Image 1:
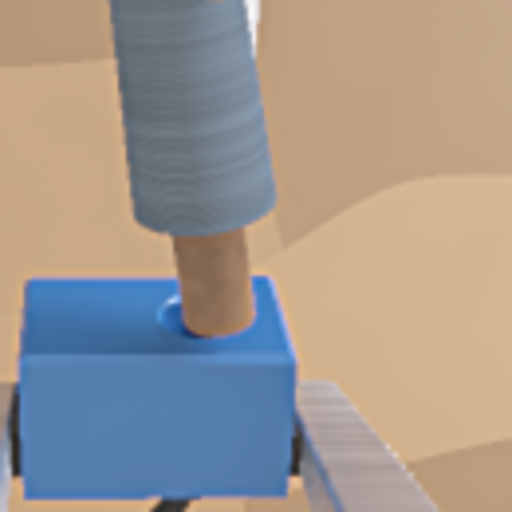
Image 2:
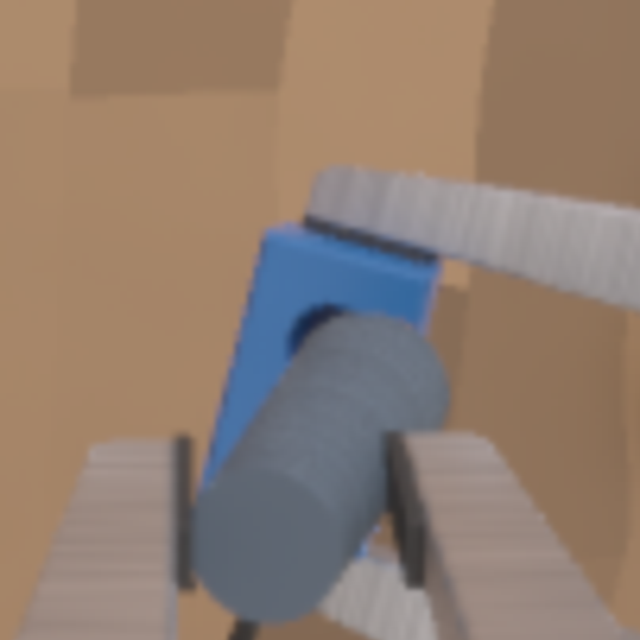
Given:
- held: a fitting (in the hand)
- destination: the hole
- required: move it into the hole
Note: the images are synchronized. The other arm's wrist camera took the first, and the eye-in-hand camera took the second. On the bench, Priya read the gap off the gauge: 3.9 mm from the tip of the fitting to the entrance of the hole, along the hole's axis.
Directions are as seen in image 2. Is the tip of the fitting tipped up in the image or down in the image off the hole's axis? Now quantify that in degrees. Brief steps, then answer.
Tip at [393, 355]
50 mm back along its center line: [287, 510]
If it were straight, that would be at [337, 428]
The difference has a component of 85.0 px down in the image
At about 12.92 px/mm, that's 85.0 / 12.92 = 6.6 mm
Its back end leans asin(6.6 / 50) = 8° that way, so its tip points up in the image
Answer: up, 8°
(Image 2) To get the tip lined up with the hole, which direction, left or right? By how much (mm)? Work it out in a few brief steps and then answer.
Tip at [393, 355], hole at [329, 348]
Gap along the axis ≈ 3.9 mm
Pushed straight in, it lands at [396, 351]
Its miss has a component of 66.8 px right
Scale that way ≈ 9.37 px/mm
Offset = 66.8 / 9.37 = 7.1 mm
Answer: left, 7.1 mm
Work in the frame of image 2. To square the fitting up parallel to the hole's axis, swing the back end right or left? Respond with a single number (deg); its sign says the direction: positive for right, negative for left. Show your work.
Tip at [393, 355]
50 mm back along its center line: [287, 510]
If it were straight, that would be at [337, 428]
The difference has a component of 51.2 px left
At about 12.77 px/mm, that's 51.2 / 12.77 = 4.0 mm
Its back end leans asin(4.0 / 50) = 5° that way, so its tip points right
Answer: 5
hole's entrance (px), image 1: [198, 315]
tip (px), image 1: [219, 319]
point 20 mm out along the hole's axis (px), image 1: [203, 163]
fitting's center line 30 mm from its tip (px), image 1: [185, 66]
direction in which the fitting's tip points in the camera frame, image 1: [0.17, 0.92, 0.36]
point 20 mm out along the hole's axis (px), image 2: [304, 370]
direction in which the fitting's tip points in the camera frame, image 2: [0.28, -0.10, 0.96]
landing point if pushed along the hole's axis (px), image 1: [218, 348]
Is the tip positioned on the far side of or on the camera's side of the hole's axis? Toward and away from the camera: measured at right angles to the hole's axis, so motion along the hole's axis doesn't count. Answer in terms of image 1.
camera's side
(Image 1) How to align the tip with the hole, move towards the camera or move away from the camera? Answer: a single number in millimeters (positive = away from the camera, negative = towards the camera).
6.7
